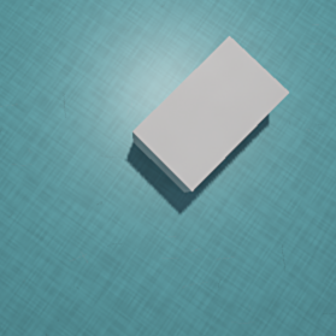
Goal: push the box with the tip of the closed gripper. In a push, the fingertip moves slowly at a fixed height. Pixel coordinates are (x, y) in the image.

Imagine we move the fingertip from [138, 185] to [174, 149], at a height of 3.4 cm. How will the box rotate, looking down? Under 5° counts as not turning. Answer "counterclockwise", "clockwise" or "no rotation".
no rotation
